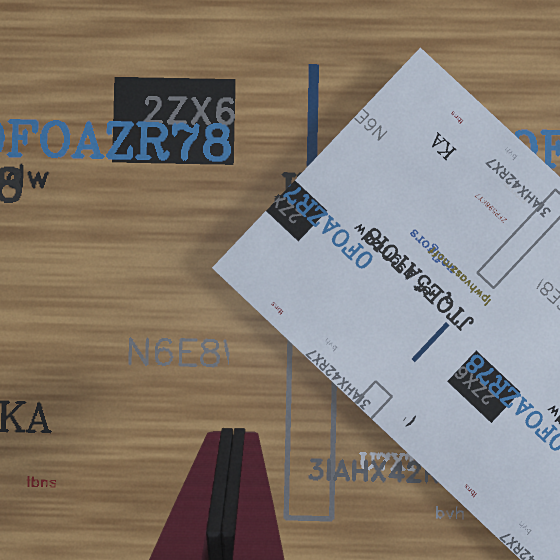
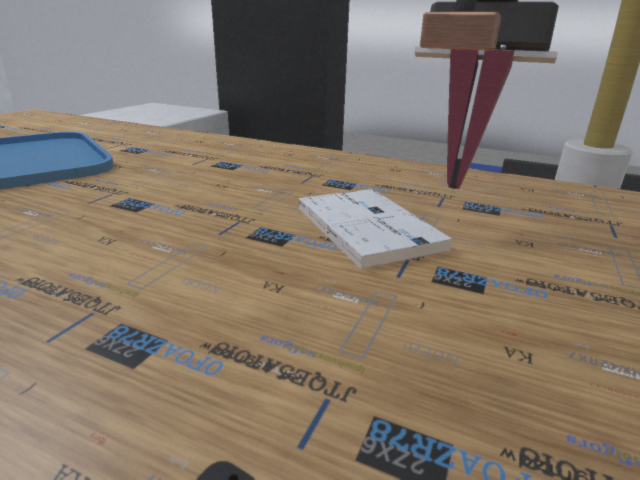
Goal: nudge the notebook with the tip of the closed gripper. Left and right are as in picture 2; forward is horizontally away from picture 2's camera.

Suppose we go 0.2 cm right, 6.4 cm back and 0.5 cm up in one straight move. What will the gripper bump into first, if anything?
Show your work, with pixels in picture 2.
Path of the gripper's tip: (453, 187) to (480, 208)
Height above the table: 4.3 cm to 4.8 cm
Nothing is in the way.
Answer: Nothing
